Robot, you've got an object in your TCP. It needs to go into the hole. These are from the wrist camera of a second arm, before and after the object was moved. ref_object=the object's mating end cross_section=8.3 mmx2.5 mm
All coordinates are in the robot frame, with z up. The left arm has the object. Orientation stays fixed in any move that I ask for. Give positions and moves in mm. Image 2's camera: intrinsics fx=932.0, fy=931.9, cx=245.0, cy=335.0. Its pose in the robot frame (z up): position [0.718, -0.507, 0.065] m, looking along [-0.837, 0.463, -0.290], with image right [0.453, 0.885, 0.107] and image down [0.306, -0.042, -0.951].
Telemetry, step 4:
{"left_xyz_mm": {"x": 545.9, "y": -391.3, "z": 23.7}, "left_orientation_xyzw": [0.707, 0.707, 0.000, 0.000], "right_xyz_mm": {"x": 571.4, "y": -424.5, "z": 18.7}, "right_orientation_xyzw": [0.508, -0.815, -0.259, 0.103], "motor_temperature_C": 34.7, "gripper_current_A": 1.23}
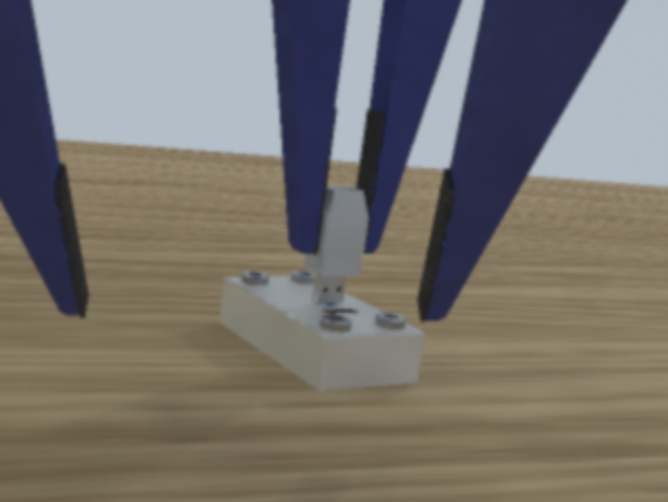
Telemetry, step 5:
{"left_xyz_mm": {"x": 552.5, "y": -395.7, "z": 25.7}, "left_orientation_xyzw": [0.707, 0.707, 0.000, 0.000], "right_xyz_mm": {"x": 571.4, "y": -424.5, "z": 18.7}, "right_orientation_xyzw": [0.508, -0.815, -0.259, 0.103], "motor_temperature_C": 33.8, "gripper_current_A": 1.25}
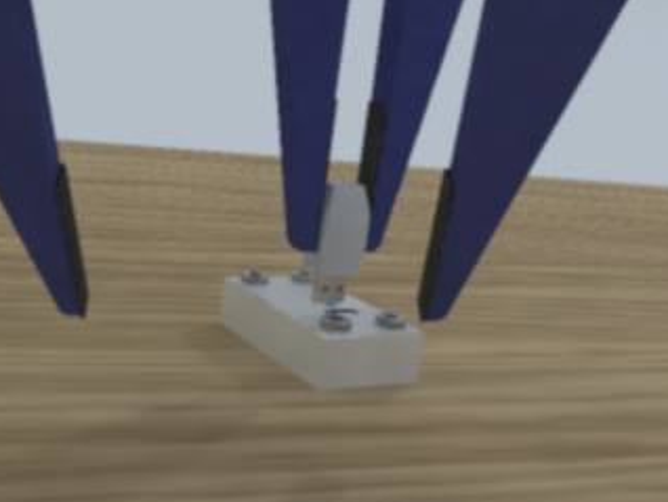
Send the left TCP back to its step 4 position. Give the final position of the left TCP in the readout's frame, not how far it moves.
{"x": 545.9, "y": -391.3, "z": 23.7}
